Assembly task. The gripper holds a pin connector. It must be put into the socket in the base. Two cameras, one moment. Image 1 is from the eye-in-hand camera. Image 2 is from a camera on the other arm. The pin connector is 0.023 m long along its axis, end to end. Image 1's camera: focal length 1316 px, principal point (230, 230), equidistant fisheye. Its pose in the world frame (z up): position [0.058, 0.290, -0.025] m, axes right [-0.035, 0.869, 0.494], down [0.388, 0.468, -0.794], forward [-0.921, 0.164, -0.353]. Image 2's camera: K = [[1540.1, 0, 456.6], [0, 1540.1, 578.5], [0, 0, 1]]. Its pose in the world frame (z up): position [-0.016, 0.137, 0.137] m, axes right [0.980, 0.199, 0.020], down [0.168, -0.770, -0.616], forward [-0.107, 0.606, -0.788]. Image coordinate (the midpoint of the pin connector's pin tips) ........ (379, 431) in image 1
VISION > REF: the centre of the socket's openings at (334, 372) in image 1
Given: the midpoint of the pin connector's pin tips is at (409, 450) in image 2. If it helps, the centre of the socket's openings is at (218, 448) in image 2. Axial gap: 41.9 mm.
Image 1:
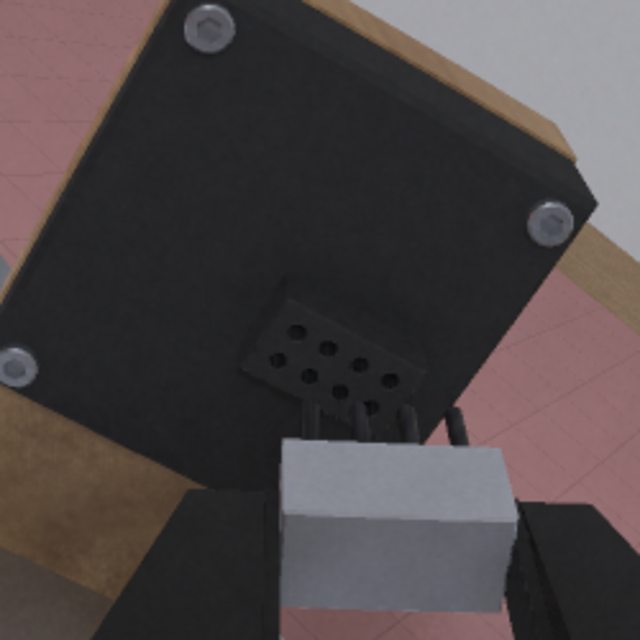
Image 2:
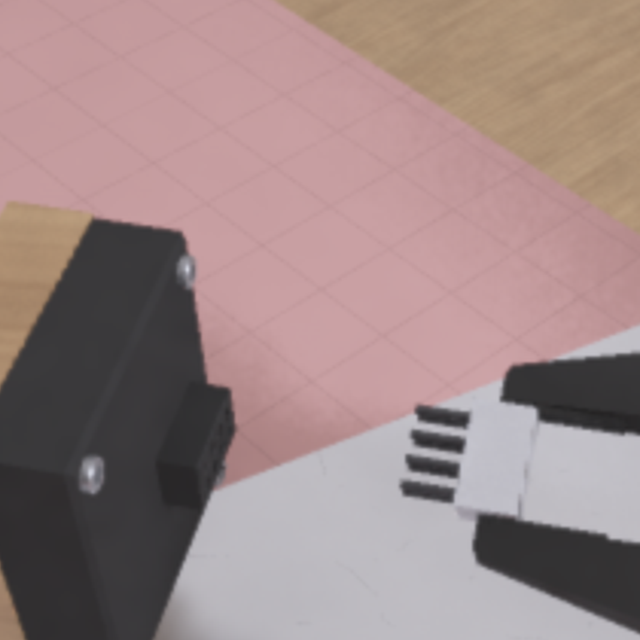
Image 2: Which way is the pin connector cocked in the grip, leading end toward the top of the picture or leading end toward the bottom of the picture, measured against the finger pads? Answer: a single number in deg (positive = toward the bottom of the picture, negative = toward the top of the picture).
0
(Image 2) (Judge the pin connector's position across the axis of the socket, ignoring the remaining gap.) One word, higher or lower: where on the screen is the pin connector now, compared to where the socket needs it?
higher
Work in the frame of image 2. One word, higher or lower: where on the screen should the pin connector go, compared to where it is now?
lower
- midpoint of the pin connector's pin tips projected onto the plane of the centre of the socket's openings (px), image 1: (358, 268)
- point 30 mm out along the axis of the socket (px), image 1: (343, 492)
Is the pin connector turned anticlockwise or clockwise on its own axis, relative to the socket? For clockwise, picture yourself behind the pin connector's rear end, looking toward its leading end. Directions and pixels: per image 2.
anticlockwise
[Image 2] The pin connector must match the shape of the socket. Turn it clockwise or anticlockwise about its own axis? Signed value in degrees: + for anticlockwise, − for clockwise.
-27
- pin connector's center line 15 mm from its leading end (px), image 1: (389, 512)
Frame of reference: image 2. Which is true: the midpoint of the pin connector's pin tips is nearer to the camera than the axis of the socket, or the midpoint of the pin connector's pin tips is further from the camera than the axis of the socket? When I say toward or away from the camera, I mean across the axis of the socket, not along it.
nearer
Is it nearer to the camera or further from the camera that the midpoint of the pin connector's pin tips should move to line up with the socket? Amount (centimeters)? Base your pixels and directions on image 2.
1.50 cm further
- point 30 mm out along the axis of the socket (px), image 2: (359, 472)
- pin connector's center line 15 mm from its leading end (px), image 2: (485, 462)
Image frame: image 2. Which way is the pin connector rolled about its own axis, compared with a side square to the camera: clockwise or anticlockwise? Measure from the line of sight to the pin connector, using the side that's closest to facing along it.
clockwise
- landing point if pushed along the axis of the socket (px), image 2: (202, 416)
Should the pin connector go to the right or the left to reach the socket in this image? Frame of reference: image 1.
The left
